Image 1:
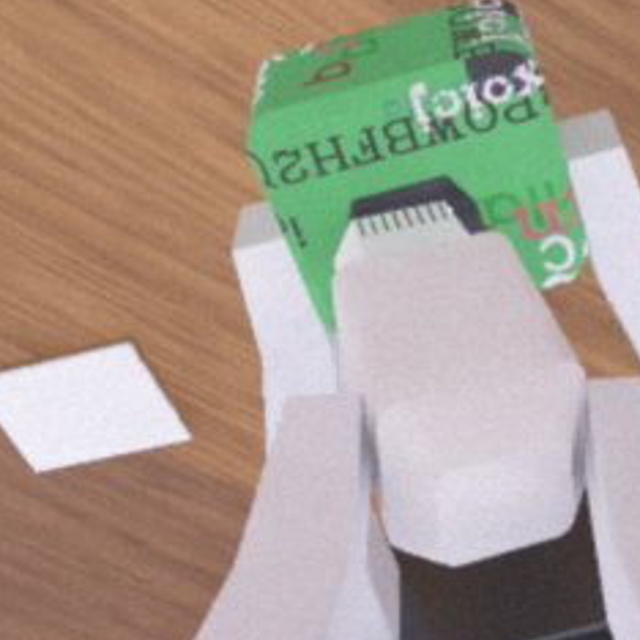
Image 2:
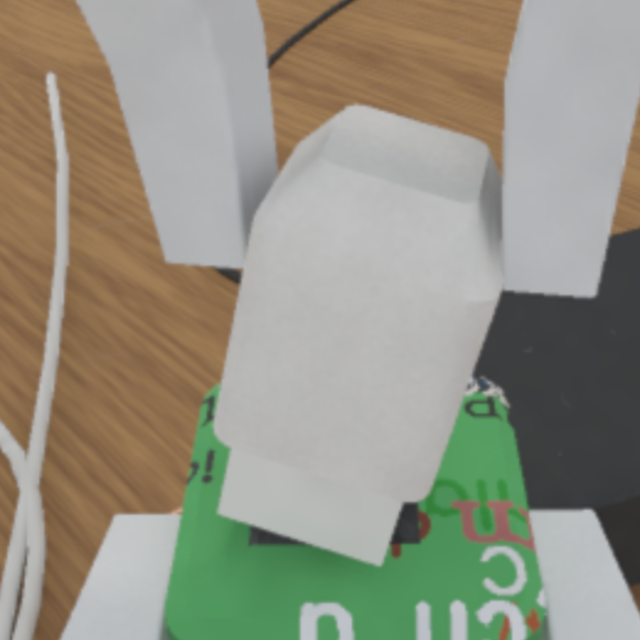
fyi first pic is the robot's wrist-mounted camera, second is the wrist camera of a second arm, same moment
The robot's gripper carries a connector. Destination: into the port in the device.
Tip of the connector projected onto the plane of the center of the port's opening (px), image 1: (401, 243)
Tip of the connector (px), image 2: (314, 494)
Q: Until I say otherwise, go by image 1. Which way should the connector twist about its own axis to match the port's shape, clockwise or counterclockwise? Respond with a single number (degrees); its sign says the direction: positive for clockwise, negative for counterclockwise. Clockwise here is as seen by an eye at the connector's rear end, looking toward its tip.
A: -13
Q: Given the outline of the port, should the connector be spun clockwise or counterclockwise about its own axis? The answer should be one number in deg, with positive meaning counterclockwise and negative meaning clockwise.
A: 13
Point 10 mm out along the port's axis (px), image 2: (334, 421)
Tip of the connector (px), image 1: (401, 252)
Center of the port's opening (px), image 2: (335, 493)
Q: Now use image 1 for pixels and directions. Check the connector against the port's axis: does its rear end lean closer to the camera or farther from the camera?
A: Closer
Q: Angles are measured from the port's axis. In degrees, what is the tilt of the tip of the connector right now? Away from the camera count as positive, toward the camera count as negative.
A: +3°
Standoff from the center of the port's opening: 2 mm
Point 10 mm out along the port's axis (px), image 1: (417, 282)
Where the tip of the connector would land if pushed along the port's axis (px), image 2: (314, 506)
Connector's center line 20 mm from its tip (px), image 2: (356, 342)
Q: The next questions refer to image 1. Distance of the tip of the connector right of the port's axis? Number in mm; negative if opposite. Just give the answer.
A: -2
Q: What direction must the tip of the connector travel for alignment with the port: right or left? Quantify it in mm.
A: 2 mm right
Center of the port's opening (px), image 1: (413, 228)
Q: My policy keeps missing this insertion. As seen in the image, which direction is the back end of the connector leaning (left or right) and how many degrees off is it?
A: Right, 12 degrees
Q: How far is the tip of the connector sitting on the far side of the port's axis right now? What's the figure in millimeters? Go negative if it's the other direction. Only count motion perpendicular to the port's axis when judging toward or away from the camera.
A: 2
